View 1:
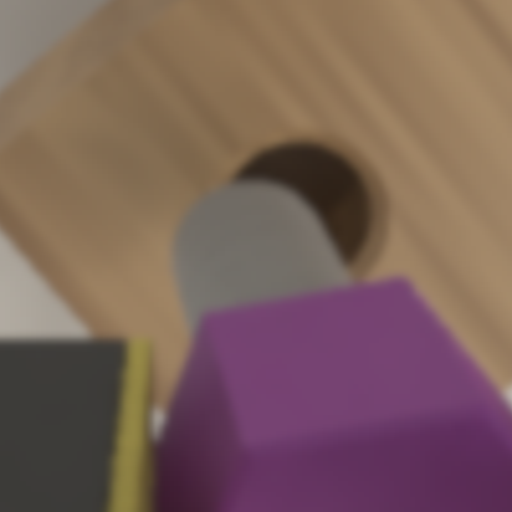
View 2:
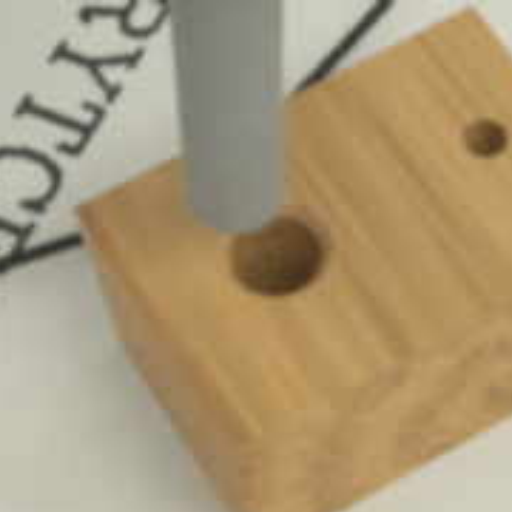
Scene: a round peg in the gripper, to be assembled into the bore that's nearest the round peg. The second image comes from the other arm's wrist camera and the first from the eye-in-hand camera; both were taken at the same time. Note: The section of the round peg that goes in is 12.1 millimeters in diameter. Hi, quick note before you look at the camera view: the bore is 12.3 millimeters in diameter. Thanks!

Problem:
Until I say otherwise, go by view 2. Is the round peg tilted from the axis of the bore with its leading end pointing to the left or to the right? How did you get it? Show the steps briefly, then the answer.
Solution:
Leading end at (233, 199)
30 mm back along its center line: (226, 15)
If it were straight, that would be at (200, 22)
The difference has a component of 27.2 px to the right
At about 9.51 px/mm, that's 27.2 / 9.51 = 2.9 mm
Its tail end leans asin(2.9 / 30) = 6° that way, so its leading end points to the left
Final answer: Left

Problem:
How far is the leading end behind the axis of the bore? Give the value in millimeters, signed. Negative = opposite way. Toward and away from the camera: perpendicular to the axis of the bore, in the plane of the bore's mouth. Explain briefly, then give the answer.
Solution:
View 2: leading end at (233, 199), bore at (274, 249)
View 1: leading end at (247, 254), bore at (297, 219)
Let g be the gap along the axis, d the offset away from view 2's camera, and s the offset to the right in view 2
s ≈ -4.0 mm
In view 2 it looks 6.5 mm out along the axis: 0.57 g + 0.82 d + 0.01 s = 6.5
In view 1 it looks 2.3 mm out along the axis: 0.26 g - 0.94 d - 0.19 s = 2.3
Solving: g = 9.9 mm, d = 1.1 mm
Final answer: 1.1
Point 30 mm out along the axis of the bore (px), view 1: (309, 333)
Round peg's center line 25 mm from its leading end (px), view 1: (282, 340)
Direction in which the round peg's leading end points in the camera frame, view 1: [-0.09, -0.33, 0.94]
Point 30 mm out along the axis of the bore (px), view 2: (249, 89)
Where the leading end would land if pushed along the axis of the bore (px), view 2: (242, 246)
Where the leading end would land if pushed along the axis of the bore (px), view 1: (246, 220)

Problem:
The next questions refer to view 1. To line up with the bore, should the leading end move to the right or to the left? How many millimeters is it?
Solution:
Right, 4.1 mm

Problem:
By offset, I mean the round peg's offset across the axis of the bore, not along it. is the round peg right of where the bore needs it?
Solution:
no
